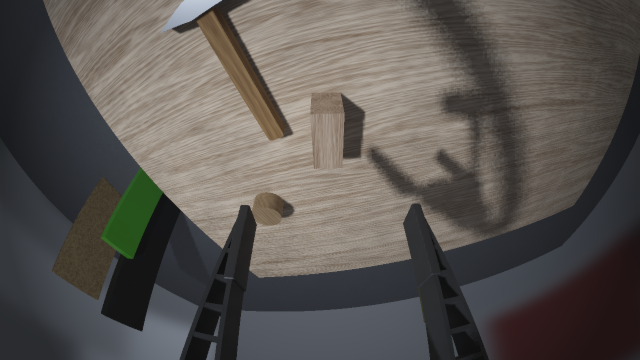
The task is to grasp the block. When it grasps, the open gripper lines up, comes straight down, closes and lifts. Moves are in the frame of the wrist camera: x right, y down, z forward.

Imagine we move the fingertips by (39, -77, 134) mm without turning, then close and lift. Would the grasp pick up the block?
No

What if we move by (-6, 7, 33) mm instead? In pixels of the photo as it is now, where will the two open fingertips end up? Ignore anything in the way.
(258, 218) and (381, 217)

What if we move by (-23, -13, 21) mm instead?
(230, 190) and (363, 190)
